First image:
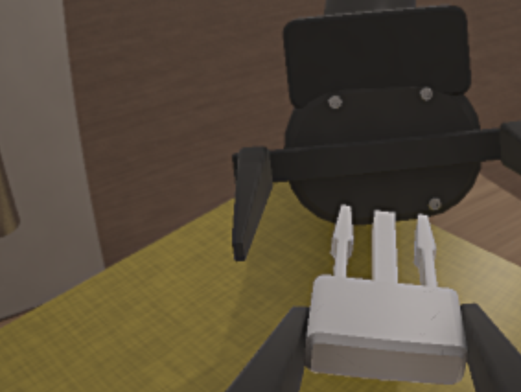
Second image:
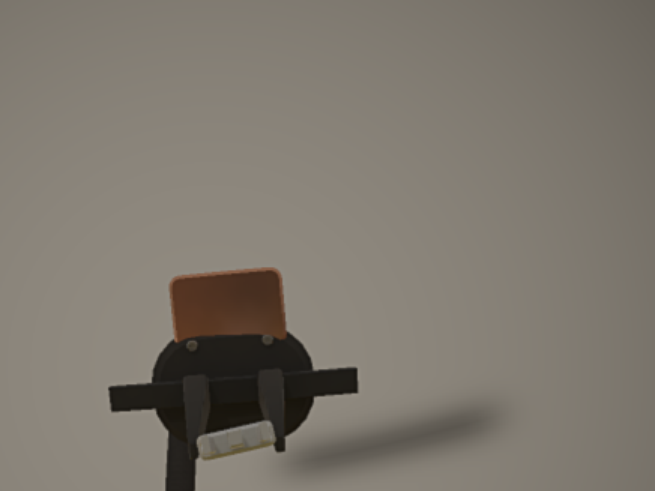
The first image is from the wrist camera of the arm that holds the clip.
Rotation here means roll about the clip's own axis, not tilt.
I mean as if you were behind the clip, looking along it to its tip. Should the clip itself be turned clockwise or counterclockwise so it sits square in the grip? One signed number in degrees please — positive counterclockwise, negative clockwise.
8.7
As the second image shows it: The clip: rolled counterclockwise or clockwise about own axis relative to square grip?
counterclockwise
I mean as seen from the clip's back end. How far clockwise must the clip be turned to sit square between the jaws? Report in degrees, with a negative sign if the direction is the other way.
-8.7
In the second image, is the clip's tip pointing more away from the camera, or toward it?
toward
